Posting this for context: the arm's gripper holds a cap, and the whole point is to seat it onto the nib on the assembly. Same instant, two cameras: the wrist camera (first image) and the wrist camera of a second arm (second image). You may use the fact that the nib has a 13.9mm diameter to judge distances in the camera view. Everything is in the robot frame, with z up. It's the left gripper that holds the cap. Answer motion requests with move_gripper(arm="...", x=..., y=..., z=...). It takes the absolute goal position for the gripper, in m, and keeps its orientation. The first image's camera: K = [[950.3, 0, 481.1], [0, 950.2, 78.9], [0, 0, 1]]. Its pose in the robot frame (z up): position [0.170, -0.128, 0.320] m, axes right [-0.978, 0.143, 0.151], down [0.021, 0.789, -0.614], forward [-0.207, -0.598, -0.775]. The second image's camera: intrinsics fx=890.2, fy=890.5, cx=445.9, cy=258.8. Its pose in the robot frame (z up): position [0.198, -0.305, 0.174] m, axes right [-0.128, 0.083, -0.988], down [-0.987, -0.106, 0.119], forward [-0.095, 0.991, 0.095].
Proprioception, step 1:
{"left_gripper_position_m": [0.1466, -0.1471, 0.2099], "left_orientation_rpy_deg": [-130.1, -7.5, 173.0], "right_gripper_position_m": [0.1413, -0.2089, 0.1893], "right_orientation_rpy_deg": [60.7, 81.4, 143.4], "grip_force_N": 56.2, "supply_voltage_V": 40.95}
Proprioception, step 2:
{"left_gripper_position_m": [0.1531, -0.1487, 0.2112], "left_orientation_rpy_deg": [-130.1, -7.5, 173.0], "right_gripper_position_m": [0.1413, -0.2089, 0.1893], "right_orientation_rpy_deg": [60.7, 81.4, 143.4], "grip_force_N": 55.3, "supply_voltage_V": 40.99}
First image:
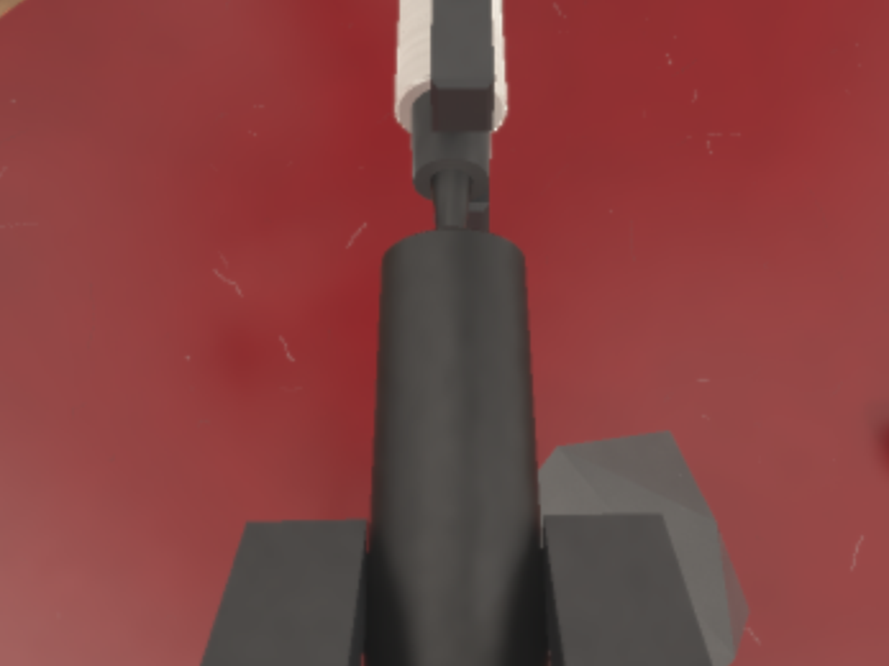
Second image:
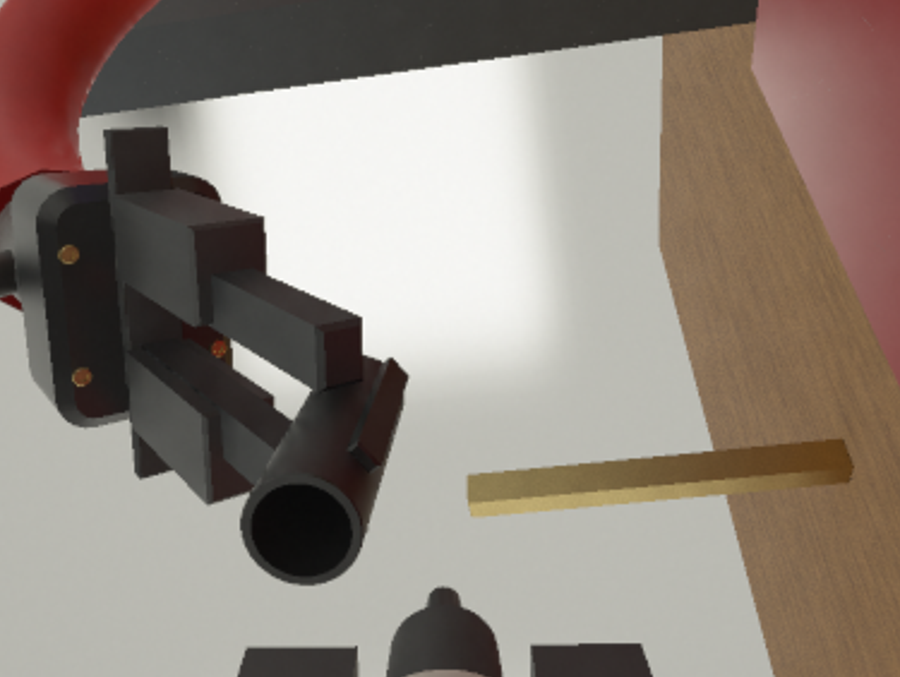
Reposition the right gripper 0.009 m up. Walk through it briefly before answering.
Now at [0.1413, -0.2089, 0.1893]
Move by [0.0000, 0.0000, 0.0090]
x: 0.1413 + 0.0000 = 0.1413
y: -0.2089 + 0.0000 = -0.2089
z: 0.1893 + 0.0090 = 0.1983
So: move_gripper(arm="right", x=0.1413, y=-0.2089, z=0.1983)

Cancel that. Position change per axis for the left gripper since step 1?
[0.0065, -0.0016, 0.0013]

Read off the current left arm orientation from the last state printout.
[-130.1, -7.5, 173.0]

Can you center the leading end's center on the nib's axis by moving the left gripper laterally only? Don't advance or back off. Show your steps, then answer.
Now at [0.1531, -0.1487, 0.2112]
Move by [-0.0022, 0.0018, -0.0205]
x: 0.1531 - 0.0022 = 0.1509
y: -0.1487 + 0.0018 = -0.1469
z: 0.2112 - 0.0205 = 0.1907
So: move_gripper(arm="left", x=0.1509, y=-0.1469, z=0.1907)
